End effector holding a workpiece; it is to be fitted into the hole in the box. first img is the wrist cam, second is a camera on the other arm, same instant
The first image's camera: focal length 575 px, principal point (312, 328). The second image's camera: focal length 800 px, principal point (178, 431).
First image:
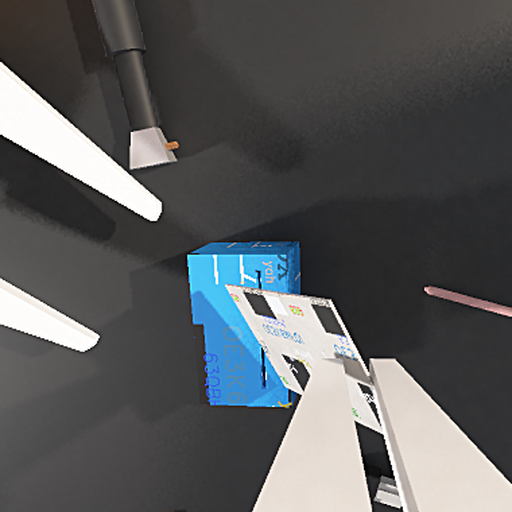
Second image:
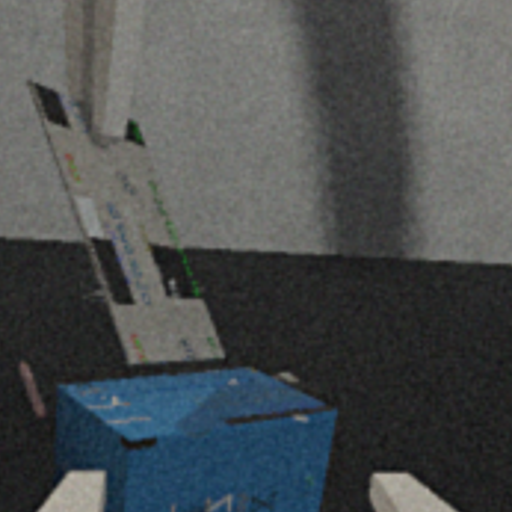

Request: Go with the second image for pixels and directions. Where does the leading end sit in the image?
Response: (181, 360)
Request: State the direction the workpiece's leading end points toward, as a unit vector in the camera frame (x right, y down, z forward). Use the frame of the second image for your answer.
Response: [0.34, 0.94, -0.09]
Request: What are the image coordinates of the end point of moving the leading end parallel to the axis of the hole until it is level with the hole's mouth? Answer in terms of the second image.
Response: (178, 388)
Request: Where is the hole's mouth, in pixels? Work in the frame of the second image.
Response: (178, 388)
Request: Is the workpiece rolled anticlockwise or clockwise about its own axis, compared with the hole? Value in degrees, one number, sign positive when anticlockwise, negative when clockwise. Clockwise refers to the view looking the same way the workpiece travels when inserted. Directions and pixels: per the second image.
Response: 28
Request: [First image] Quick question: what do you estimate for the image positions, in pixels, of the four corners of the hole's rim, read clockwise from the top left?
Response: (257, 273), (260, 273), (265, 386), (262, 386)
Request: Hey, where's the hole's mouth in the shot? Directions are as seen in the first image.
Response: (261, 331)
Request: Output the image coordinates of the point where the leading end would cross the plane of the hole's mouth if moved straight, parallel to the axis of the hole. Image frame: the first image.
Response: (261, 331)
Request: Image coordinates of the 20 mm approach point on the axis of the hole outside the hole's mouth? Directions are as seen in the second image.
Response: (185, 324)
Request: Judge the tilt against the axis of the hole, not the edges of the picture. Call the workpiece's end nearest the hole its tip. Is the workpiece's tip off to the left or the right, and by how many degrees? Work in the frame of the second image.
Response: The right, 26°
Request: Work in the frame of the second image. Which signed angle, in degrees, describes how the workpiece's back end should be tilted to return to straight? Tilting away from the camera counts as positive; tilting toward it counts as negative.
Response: -28°
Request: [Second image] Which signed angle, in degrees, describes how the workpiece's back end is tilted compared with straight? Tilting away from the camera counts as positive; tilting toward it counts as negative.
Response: +28°
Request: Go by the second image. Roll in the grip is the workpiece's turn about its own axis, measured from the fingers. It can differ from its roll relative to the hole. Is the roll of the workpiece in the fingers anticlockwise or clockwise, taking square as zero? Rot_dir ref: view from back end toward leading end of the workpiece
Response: anticlockwise
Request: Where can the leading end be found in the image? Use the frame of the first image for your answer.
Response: (256, 337)
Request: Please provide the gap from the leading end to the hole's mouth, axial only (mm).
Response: 8.8 mm
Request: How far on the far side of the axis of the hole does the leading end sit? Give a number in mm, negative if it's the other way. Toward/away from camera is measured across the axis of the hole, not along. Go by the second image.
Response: -0.1
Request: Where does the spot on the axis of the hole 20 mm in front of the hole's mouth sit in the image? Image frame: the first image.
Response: (251, 345)
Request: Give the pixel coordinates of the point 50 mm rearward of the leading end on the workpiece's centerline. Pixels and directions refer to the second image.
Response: (125, 209)
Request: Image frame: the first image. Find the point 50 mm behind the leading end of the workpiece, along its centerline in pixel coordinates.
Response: (312, 356)
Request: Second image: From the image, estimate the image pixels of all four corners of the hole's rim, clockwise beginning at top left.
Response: (100, 395), (246, 379), (248, 381), (102, 397)
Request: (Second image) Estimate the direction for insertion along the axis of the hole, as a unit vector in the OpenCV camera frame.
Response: [-0.10, 0.93, 0.37]
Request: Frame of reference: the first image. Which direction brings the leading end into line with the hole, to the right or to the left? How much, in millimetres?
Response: right, 0.1 mm
